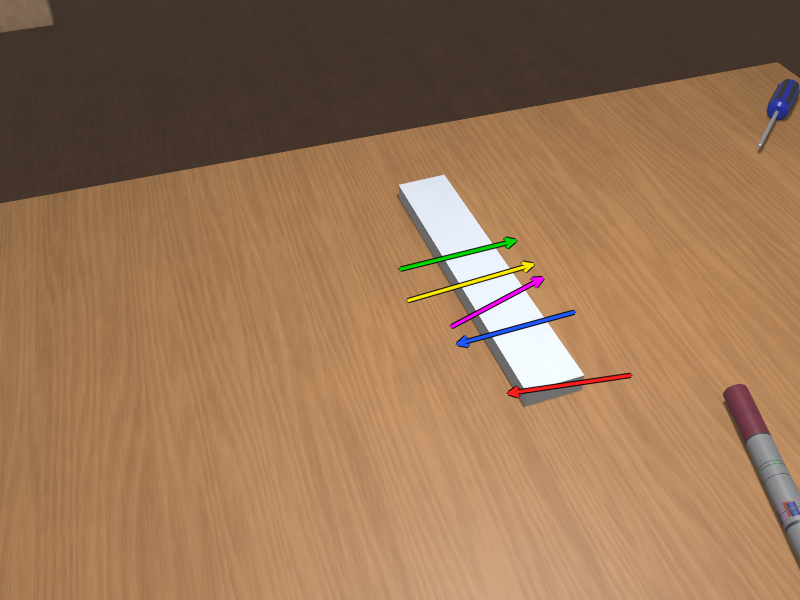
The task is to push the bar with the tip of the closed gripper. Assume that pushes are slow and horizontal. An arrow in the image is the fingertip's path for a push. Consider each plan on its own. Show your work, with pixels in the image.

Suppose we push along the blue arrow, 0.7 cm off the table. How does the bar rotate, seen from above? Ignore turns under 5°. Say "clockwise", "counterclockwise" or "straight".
Center of mass: (479, 274)
Path: (573, 312) to (458, 343)
Looking along the push, its line passes 6.4 cm left of the center of mass.
Pushing on the left turns it clockwise.
Answer: clockwise

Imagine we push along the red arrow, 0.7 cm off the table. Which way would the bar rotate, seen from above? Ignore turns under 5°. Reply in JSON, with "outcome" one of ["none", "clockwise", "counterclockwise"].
Center of mass: (479, 274)
Path: (630, 375) to (509, 393)
Looking along the push, its line passes 12.2 cm left of the center of mass.
Pushing on the left turns it clockwise.
Answer: {"outcome": "clockwise"}

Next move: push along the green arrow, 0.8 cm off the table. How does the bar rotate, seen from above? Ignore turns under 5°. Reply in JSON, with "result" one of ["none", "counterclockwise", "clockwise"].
Center of mass: (479, 274)
Path: (400, 269) to (514, 241)
Looking along the push, its line passes 2.7 cm left of the center of mass.
Pushing on the left turns it clockwise.
Answer: {"result": "clockwise"}
